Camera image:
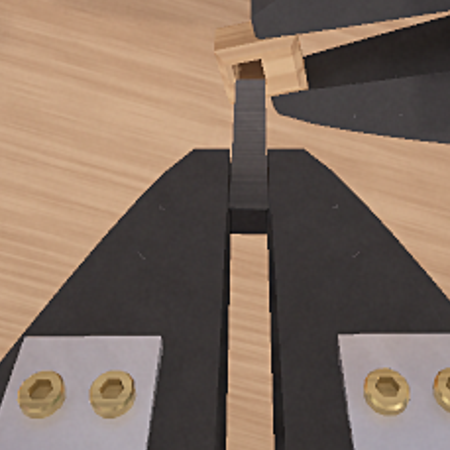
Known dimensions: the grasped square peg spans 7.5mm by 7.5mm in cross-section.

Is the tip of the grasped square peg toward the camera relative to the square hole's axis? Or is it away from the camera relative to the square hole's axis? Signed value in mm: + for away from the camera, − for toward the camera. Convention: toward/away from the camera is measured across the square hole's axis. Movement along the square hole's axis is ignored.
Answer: -1.9
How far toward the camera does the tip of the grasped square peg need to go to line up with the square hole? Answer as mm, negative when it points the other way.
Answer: -1.9
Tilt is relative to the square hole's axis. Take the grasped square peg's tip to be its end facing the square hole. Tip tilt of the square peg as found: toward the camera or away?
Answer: As found, the tip is tilted 2.6° toward the camera.
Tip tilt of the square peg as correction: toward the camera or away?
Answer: As correction, the tip should be tilted 2.6° away from the camera.
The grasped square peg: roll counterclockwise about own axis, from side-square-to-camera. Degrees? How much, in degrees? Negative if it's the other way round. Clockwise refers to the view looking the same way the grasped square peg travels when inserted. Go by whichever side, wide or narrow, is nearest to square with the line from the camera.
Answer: +0.8
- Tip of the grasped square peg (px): (250, 90)
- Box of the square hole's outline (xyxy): [231, 58, 267, 89]
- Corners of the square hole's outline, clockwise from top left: (231, 65), (260, 58), (267, 84), (238, 89)
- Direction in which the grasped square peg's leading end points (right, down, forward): [0.00, -0.61, 0.79]
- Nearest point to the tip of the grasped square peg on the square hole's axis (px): (249, 96)
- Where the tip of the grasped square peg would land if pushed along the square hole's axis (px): (250, 68)
